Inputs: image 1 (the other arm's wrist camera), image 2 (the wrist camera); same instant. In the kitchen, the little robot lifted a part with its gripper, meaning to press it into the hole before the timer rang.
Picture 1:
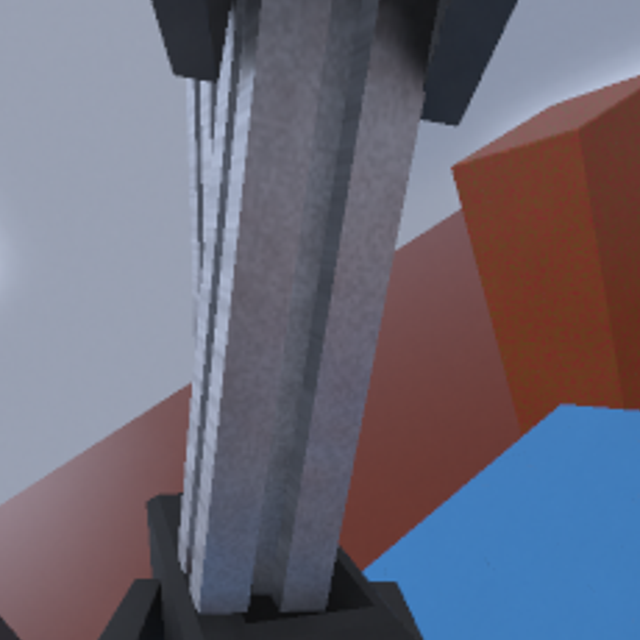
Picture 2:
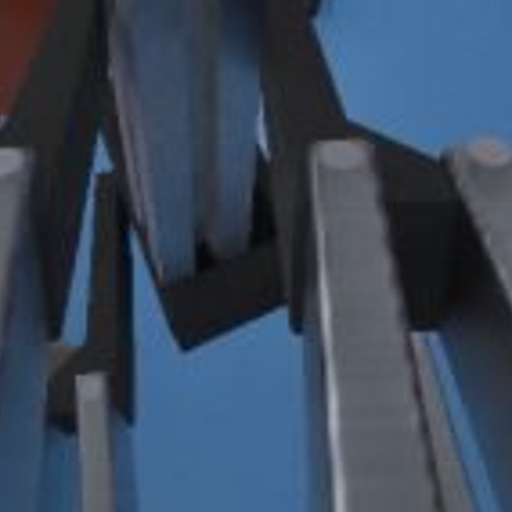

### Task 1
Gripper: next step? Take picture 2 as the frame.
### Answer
Swing the part's back end 7 degrees left, pivoting on its tip. Shift the part 0.0079 m right and 0.0012 m to the far side. Then push it straight in.

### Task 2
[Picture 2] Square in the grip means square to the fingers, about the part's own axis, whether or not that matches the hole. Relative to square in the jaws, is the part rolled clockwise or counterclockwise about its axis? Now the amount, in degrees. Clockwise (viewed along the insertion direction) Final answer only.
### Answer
21 degrees counterclockwise
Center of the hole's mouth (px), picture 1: [292, 582]
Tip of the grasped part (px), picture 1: [248, 581]
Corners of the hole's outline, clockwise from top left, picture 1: [218, 560], [330, 548], [375, 606], [246, 624]
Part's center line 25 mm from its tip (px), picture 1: [268, 432]
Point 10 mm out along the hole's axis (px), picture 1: [295, 528]
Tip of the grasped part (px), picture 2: [189, 226]
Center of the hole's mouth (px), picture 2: [221, 212]
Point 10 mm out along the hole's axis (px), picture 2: [217, 195]
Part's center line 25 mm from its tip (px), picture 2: [186, 174]
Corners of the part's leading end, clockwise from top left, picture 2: [132, 203], [214, 172], [248, 250], [162, 286]
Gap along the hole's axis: 0.0016 m
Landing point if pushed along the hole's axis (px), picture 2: [190, 229]
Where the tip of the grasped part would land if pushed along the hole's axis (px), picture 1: [248, 589]

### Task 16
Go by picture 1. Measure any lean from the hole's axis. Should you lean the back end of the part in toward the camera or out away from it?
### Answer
toward

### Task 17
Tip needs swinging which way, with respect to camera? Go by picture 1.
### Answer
Away from the camera.
